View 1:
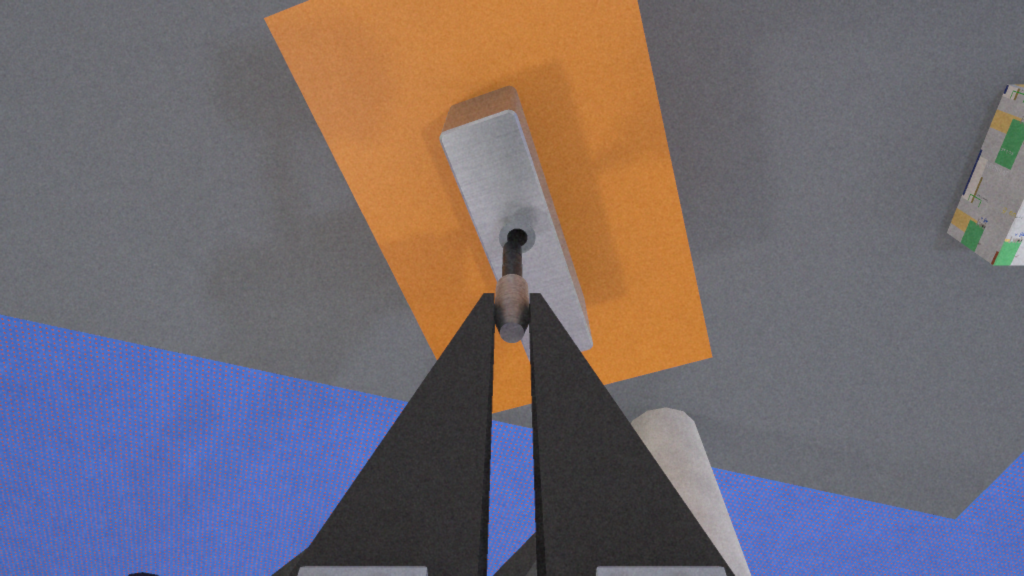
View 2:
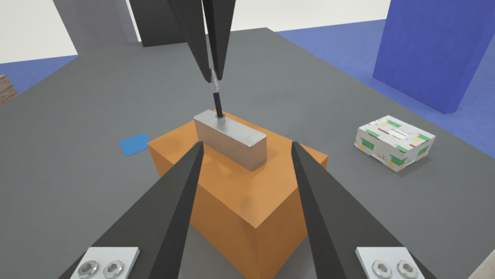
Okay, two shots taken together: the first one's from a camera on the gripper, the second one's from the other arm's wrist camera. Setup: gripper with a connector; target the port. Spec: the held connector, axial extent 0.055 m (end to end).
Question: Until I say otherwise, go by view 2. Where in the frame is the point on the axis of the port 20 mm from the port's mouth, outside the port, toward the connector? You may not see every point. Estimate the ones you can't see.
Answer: (218,99)
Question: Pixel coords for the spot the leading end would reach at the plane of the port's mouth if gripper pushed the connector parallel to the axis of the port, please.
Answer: (220,117)
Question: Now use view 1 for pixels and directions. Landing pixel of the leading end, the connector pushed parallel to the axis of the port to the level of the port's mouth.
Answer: (512,246)
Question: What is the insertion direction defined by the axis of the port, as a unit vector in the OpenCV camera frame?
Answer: [0.00, -0.51, 0.86]
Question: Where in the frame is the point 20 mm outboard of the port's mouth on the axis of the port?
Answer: (517,266)
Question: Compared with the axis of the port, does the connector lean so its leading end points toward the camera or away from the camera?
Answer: Away
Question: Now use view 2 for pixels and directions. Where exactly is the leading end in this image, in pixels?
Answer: (220,116)
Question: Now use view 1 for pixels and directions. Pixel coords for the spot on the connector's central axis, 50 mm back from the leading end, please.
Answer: (511,323)
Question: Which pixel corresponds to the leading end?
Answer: (512,248)
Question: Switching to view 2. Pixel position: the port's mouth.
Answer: (220,115)
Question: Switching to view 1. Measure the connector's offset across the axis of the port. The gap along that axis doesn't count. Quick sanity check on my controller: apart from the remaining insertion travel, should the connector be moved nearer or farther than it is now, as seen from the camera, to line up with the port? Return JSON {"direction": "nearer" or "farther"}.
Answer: {"direction": "nearer"}
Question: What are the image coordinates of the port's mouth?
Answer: (517,237)
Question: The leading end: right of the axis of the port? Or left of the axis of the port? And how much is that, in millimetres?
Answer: Left, 1.6 mm
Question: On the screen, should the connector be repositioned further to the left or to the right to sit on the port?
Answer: It should be repositioned further to the right.
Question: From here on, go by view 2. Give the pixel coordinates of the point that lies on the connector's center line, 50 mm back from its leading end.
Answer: (212,72)
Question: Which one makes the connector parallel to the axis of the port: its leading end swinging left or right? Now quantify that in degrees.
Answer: Left, 1.3°
